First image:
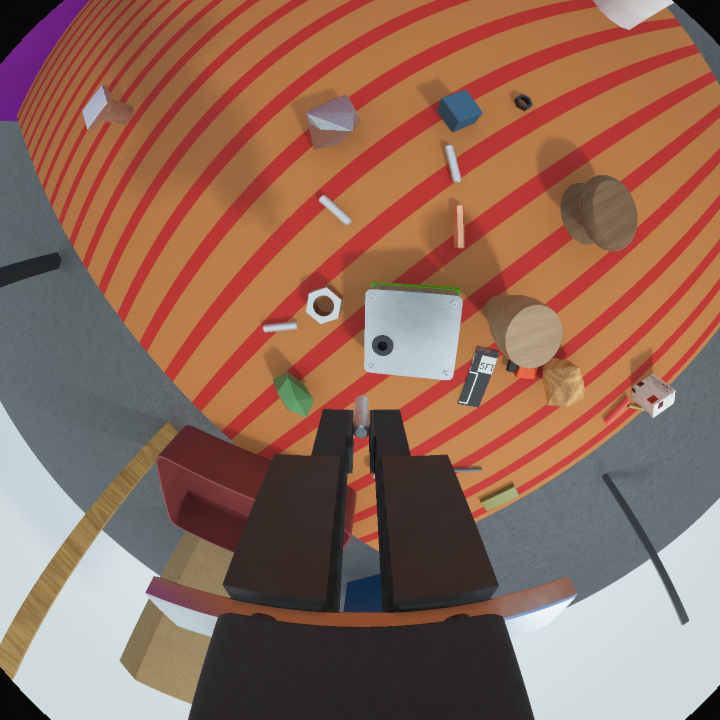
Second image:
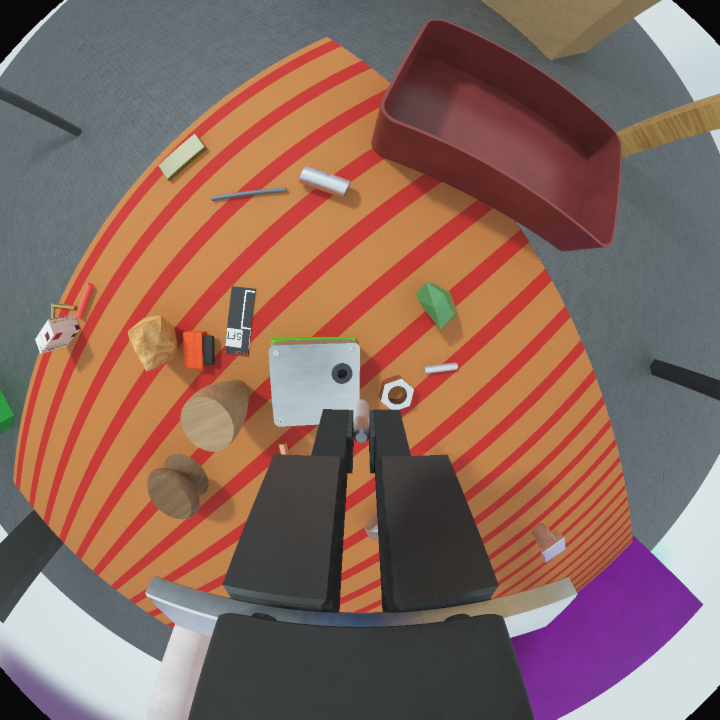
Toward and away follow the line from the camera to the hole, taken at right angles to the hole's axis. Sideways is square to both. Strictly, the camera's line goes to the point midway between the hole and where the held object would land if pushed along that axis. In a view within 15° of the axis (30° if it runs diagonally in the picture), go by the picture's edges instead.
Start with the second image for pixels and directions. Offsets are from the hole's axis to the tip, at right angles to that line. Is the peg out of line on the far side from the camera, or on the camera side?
On the camera side, 3.0 mm.
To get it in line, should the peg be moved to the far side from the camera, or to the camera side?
To the far side from the camera, 3.0 mm.
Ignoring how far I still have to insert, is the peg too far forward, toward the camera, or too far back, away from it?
It's too far forward.
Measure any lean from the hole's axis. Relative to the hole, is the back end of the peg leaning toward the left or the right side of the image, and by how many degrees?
Toward the left side, 13 degrees
